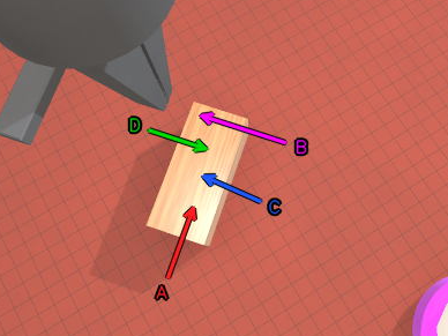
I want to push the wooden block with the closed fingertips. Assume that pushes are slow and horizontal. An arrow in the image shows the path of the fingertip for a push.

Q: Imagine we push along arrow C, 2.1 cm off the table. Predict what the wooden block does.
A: It slides along with almost no turn.
